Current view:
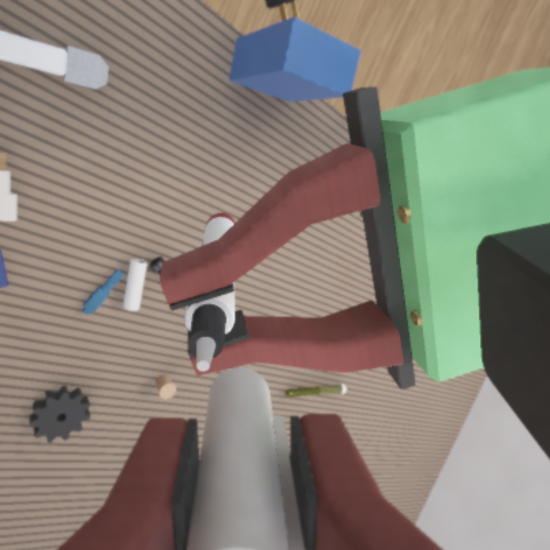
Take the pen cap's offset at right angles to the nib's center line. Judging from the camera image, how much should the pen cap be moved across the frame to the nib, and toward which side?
9.3 mm toward the left
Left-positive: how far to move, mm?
9.3 mm
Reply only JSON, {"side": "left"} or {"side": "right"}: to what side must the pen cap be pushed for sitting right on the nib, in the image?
{"side": "left"}
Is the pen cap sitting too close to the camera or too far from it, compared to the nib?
Too far
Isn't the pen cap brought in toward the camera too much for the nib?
No
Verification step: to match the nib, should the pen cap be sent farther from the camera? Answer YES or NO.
NO
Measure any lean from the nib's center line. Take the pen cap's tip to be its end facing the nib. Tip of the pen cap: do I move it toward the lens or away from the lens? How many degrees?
Toward the lens, 9°
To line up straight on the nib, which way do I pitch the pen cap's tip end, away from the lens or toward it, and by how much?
Toward the lens, 9°
